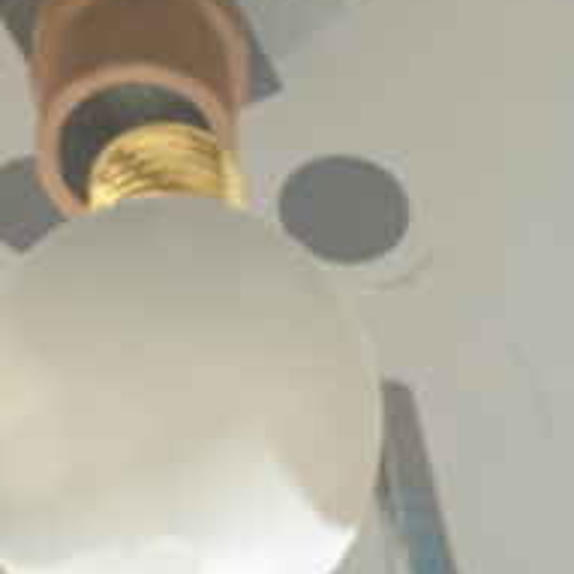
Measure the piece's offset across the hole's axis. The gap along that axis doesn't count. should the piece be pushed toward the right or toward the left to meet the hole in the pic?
toward the left
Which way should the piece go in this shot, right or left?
It should go left.
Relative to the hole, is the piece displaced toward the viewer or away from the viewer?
Toward the viewer
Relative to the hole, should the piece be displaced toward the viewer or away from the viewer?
Away from the viewer
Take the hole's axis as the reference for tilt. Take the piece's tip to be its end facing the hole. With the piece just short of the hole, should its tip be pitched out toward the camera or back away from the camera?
Out toward the camera
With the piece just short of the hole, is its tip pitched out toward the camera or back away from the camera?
Back away from the camera
